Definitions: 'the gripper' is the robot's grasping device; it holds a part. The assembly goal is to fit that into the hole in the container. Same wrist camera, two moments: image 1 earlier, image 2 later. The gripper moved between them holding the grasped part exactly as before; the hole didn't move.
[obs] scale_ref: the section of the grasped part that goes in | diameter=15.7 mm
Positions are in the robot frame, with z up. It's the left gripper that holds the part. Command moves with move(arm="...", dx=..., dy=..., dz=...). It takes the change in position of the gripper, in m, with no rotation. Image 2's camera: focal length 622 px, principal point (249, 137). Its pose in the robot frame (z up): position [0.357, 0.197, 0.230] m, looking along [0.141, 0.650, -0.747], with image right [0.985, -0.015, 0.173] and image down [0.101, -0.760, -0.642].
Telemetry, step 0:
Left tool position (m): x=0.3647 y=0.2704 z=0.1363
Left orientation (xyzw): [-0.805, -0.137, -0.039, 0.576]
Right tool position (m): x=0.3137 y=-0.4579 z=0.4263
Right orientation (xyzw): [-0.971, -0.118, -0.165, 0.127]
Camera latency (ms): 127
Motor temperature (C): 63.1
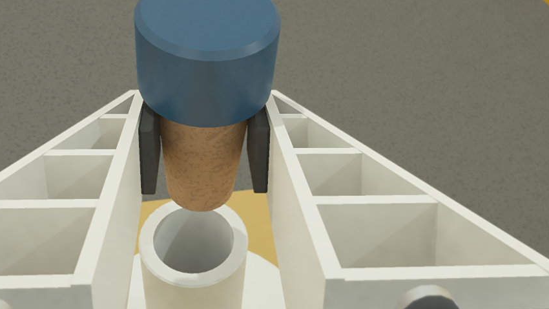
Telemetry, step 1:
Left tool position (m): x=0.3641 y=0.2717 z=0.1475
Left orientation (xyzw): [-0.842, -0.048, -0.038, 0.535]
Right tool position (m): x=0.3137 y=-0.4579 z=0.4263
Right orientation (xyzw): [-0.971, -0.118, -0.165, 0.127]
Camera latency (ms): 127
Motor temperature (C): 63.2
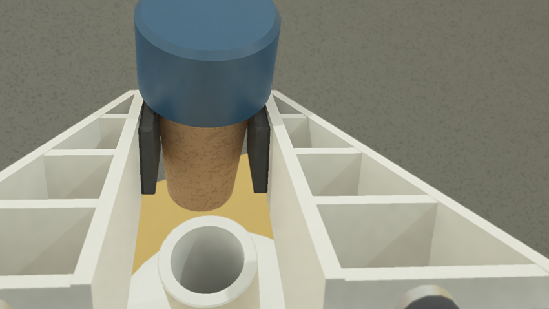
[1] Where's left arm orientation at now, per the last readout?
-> [-0.842, -0.048, -0.038, 0.535]

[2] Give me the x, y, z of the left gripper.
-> x=0.3641 y=0.2717 z=0.1475
